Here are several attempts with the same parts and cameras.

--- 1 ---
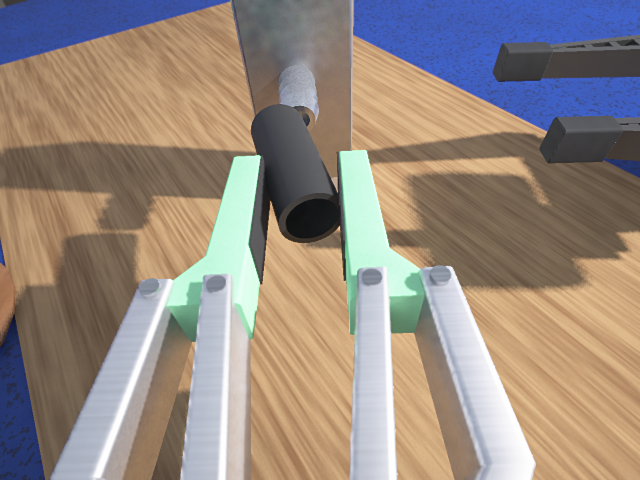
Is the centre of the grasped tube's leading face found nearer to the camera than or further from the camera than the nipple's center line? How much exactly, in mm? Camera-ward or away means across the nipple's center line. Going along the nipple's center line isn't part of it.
further, 0.9 mm

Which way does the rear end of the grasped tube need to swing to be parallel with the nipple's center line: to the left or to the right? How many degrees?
left, 11.7°
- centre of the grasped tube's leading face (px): (277, 128)
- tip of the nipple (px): (299, 120)
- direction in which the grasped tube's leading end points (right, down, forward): [-0.28, -0.71, 0.64]

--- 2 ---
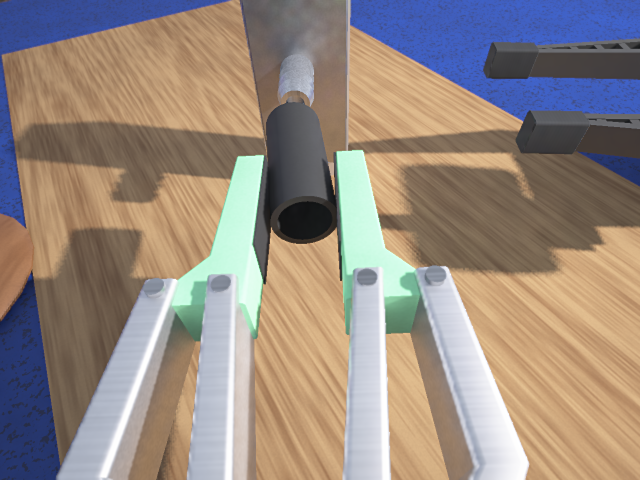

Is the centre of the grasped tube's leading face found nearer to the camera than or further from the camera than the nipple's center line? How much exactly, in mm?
nearer, 3.3 mm

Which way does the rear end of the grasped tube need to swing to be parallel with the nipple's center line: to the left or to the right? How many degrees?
left, 5.9°
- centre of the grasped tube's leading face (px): (292, 126)
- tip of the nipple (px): (295, 104)
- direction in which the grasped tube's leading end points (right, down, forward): [-0.12, -0.75, 0.66]

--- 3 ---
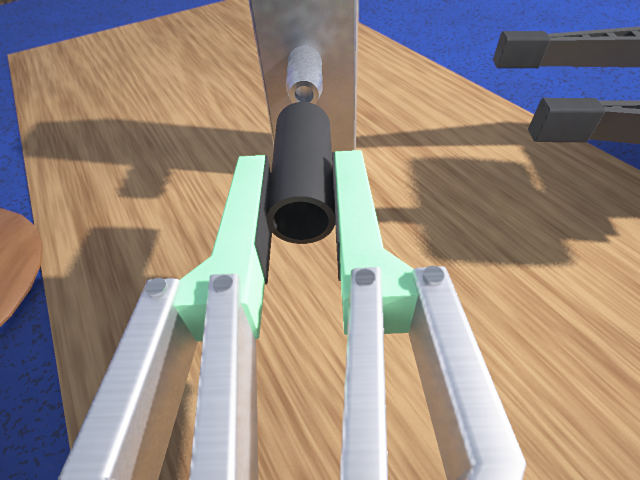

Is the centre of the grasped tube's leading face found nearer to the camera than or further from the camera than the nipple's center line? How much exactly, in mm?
0.0 mm

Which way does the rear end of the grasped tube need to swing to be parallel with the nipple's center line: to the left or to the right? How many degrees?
0.0°
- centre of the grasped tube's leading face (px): (303, 126)
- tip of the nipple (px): (304, 95)
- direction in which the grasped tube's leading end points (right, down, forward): [-0.02, -0.75, 0.66]

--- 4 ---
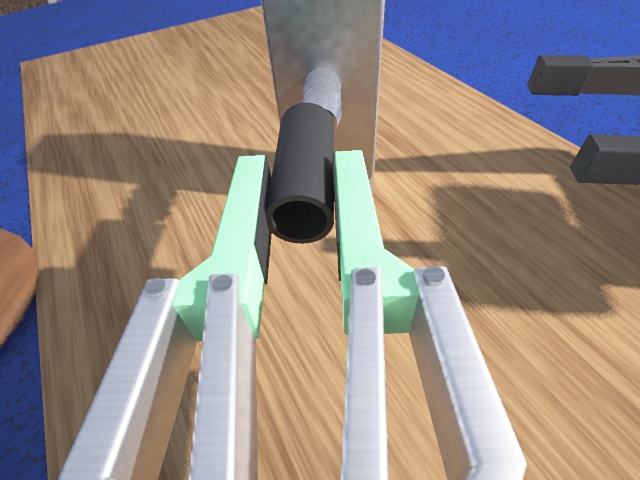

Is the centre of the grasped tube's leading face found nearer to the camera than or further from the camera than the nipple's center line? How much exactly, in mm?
further, 1.0 mm

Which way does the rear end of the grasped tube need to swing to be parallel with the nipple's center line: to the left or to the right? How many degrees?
0.0°
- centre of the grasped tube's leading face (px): (307, 126)
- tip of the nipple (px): (320, 123)
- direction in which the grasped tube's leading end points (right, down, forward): [0.02, -0.74, 0.67]

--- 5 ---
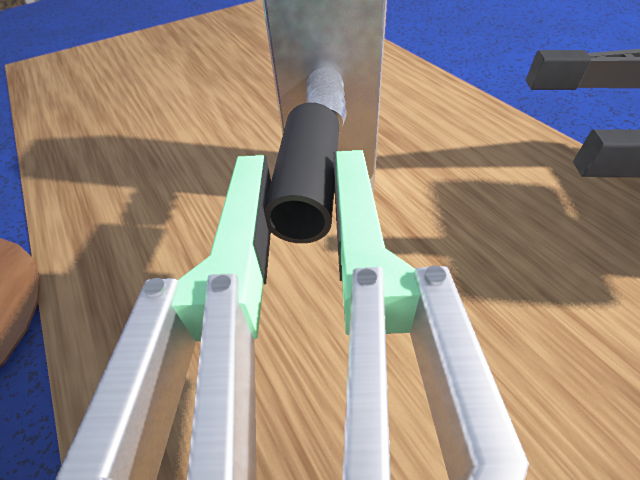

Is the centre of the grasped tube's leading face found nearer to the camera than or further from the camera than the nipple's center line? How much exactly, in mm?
further, 0.4 mm

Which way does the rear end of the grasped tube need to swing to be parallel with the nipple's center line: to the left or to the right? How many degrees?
right, 5.4°
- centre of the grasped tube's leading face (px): (312, 126)
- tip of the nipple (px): (326, 123)
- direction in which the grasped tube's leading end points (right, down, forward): [0.07, -0.74, 0.67]

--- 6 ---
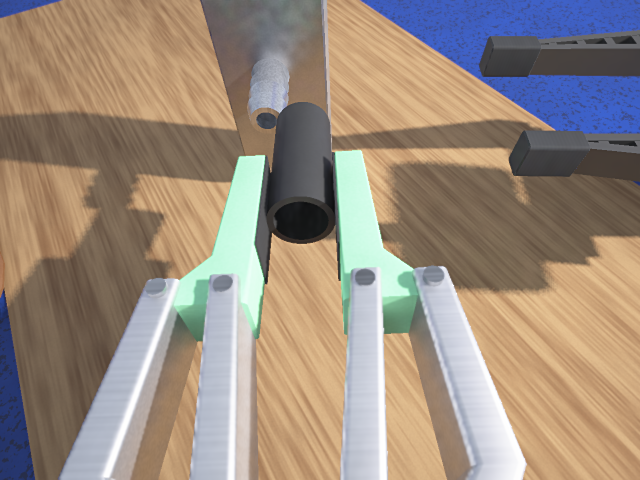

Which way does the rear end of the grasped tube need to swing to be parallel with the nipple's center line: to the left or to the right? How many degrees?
right, 1.1°
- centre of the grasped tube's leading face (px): (303, 126)
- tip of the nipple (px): (266, 120)
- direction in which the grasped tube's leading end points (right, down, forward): [-0.02, -0.75, 0.66]
